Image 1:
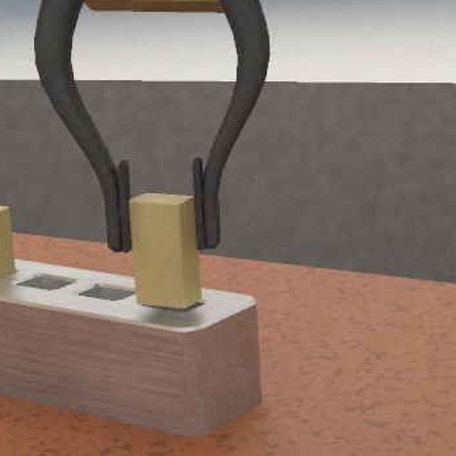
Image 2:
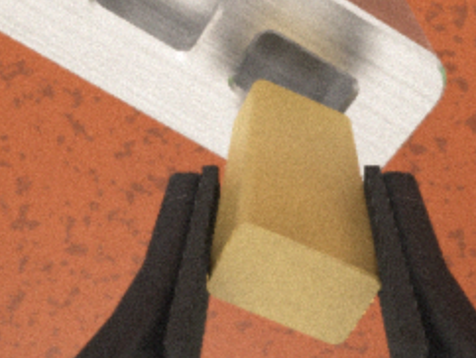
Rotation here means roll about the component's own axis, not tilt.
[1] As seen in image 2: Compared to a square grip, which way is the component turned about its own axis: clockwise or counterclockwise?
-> Clockwise

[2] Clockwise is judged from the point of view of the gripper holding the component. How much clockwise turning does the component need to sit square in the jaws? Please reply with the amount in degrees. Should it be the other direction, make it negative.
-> -26

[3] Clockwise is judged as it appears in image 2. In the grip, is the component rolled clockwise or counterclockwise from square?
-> Clockwise
